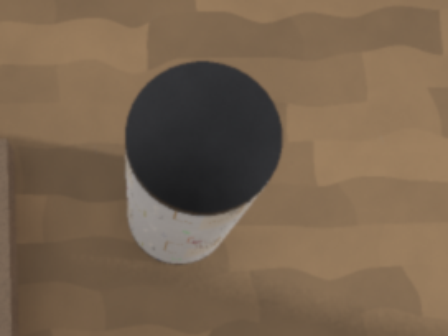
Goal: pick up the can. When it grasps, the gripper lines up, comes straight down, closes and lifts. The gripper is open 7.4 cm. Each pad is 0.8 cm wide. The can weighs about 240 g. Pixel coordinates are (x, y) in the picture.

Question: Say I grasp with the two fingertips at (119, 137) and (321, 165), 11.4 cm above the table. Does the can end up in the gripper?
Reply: Yes
